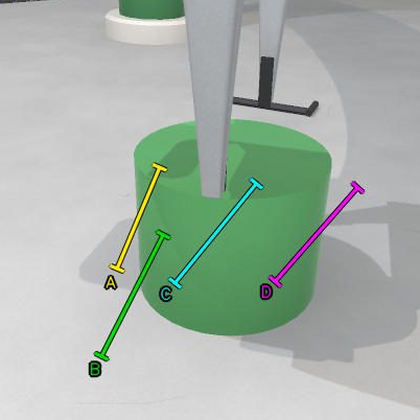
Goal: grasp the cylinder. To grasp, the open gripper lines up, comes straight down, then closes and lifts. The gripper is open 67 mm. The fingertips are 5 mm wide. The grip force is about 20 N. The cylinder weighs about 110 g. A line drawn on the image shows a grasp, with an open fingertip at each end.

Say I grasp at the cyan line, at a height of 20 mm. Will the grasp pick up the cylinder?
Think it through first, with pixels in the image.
Open fingertips: (175, 283) and (256, 183)
Way in: clear.
The fingers overlap it by 26 mm from their tips.
Width at the pads: 59 mm
Once gripped, the pads press on it head-on.
Weight: about 110 g
Center of mass: (230, 217), 2 mm horizontally from the middle of where it's gripped
The pads can hold that.
Answer: Yes.
